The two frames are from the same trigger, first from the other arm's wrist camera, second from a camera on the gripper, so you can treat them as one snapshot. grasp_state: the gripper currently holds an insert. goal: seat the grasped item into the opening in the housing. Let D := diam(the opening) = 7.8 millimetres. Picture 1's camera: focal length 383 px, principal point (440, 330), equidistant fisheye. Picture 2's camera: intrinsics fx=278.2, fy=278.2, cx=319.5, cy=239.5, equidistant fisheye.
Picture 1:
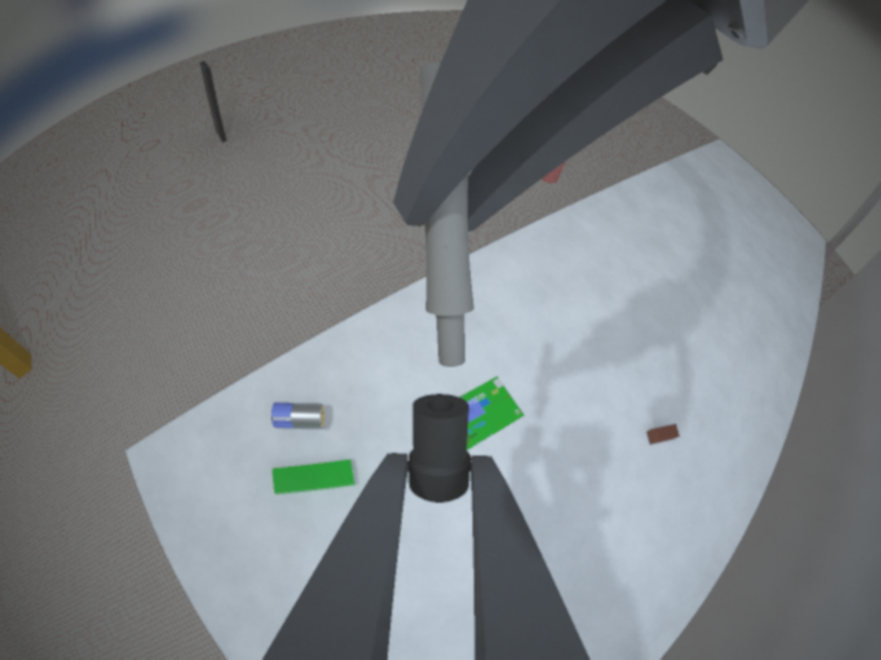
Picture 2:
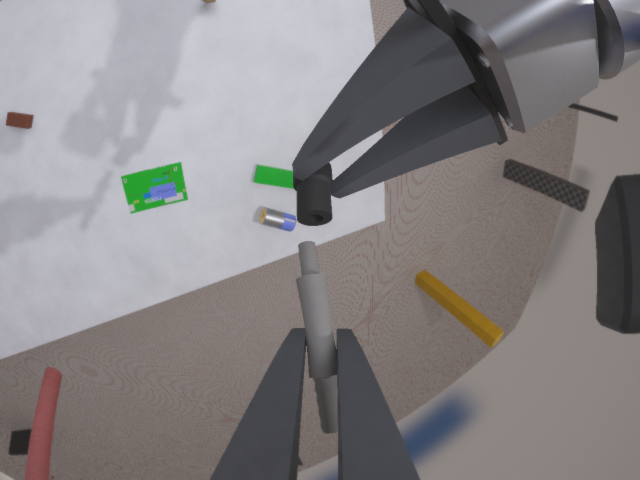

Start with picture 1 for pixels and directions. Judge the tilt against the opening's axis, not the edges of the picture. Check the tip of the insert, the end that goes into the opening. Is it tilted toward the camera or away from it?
Away from it
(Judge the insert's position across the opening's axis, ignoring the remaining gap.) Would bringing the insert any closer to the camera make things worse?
No
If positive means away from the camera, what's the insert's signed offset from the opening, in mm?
+2.9 mm
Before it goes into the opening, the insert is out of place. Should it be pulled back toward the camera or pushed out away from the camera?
Pulled back
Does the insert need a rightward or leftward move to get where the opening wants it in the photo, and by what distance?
Leftward, 2.9 mm
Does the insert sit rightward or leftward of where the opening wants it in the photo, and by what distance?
Rightward, 2.9 mm
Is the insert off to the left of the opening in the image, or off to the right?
It's off to the right.
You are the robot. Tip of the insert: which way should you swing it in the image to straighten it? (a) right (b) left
b
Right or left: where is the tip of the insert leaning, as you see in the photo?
right
